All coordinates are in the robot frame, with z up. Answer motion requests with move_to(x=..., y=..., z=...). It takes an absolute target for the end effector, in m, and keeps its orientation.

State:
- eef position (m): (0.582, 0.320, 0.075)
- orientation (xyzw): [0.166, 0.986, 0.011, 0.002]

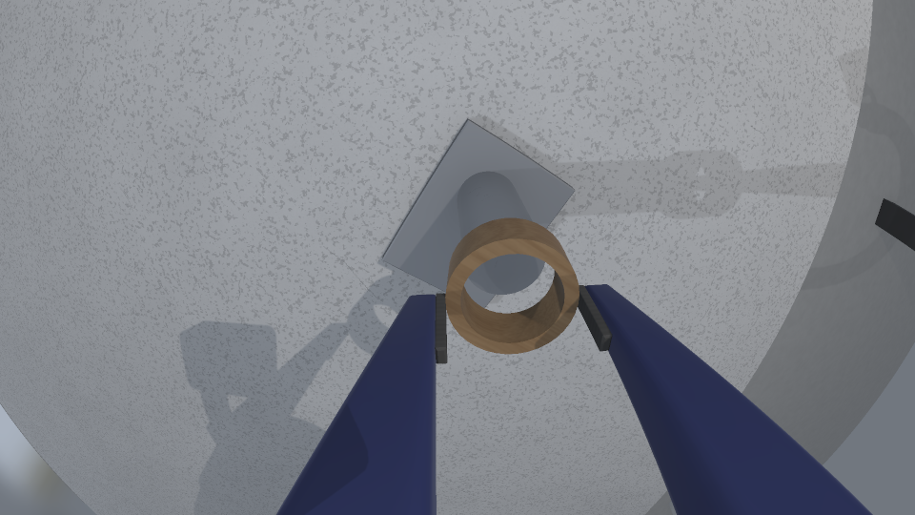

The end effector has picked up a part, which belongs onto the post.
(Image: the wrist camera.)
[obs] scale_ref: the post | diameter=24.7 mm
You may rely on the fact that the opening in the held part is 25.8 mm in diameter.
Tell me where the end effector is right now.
(0.582, 0.320, 0.075)
